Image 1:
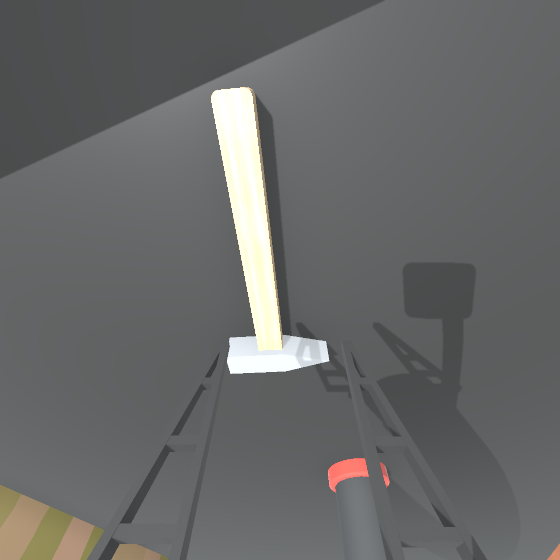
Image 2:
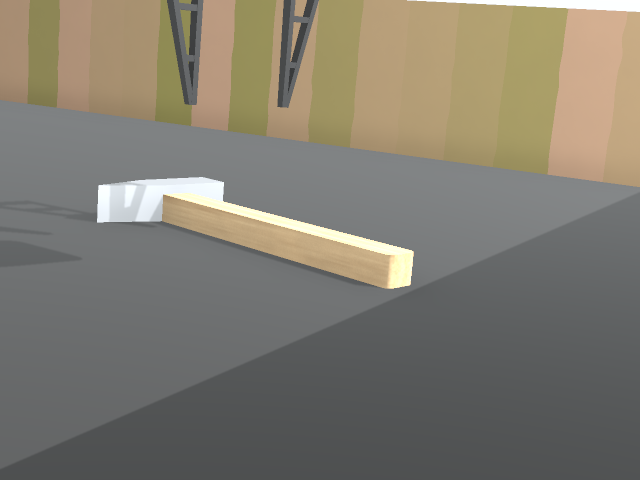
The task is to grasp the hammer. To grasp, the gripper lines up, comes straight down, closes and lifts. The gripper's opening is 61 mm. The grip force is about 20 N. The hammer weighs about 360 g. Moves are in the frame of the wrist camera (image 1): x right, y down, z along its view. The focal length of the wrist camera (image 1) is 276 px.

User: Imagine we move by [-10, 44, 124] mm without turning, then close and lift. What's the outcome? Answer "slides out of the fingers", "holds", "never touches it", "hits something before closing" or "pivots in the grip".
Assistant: hits something before closing
